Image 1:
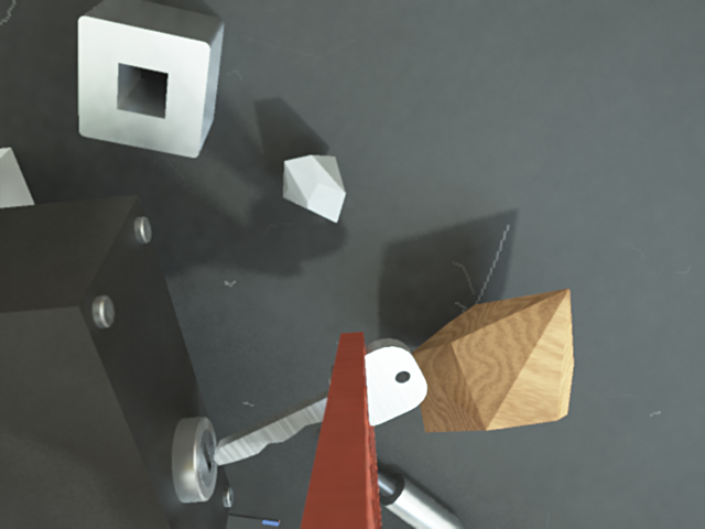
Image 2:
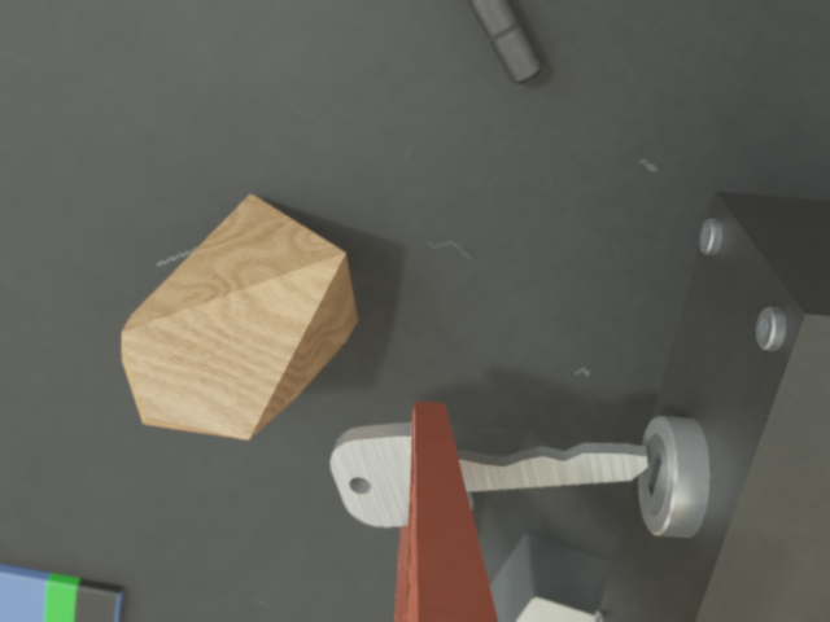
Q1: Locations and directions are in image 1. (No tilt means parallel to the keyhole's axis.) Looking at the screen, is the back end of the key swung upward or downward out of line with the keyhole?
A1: upward

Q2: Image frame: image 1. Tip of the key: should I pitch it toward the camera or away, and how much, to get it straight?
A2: Toward, 9°

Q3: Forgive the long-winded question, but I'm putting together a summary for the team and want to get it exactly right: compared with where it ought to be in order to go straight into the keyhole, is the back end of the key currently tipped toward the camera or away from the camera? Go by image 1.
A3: Toward

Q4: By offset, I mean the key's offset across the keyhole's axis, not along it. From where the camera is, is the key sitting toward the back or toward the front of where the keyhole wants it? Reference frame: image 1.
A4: back

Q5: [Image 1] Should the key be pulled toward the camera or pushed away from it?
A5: pulled

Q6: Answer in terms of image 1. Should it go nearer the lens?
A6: Yes
